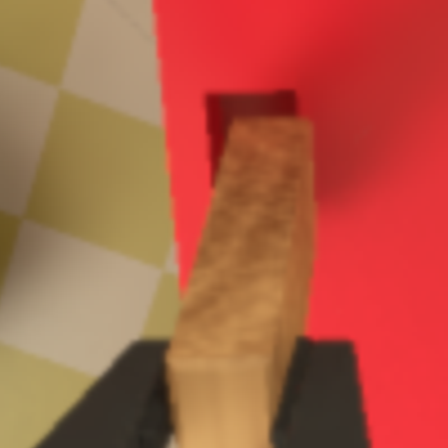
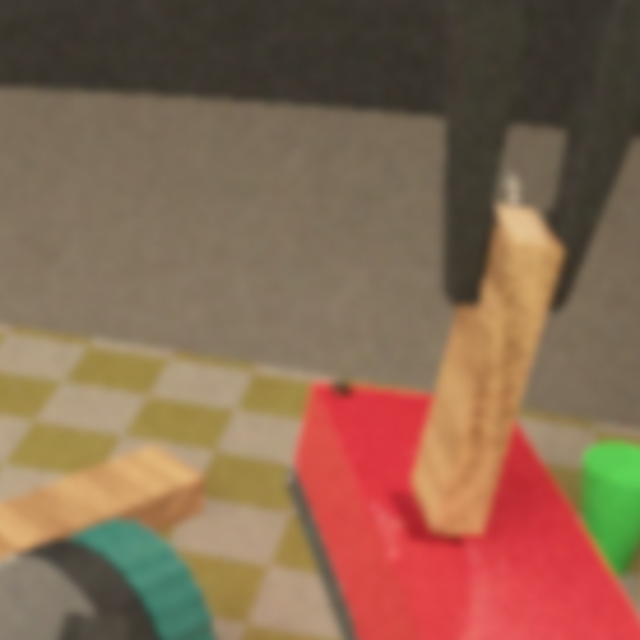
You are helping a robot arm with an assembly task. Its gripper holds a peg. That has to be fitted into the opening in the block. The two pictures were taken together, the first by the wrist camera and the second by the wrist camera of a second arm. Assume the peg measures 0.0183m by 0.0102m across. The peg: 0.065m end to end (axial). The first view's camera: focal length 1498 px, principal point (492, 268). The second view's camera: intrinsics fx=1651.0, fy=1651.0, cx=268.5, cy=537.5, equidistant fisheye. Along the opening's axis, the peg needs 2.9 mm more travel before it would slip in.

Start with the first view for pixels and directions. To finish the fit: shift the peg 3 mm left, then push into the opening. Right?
Not yet. Tilt the peg's back end 2° closer to the camera, pivoting on its leading end. Then make that move, and push it straight in.
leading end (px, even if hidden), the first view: (276, 179)
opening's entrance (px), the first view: (255, 162)
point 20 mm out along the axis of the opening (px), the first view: (245, 219)
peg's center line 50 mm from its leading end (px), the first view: (240, 366)
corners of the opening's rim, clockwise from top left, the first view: (203, 92), (296, 90), (304, 229), (215, 232)
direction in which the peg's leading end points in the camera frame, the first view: [-0.05, -0.45, 0.89]
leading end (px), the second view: (444, 511)
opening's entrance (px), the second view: (425, 518)
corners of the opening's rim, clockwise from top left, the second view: (385, 490), (440, 495), (467, 547), (409, 542)
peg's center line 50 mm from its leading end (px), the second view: (505, 292)
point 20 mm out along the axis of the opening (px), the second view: (450, 433)
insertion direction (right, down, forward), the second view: [-0.21, 0.84, 0.50]
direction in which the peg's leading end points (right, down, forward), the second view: [-0.18, 0.83, 0.53]
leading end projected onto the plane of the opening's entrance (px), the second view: (441, 523)
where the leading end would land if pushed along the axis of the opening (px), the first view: (277, 171)

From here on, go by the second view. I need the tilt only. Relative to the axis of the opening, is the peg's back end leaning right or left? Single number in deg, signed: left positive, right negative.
1

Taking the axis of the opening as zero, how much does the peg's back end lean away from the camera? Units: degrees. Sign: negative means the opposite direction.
-3

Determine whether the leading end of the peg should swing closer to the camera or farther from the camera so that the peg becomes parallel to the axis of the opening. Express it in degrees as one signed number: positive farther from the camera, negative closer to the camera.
-3

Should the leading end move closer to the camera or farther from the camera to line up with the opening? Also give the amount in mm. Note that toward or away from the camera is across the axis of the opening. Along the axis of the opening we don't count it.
0 mm
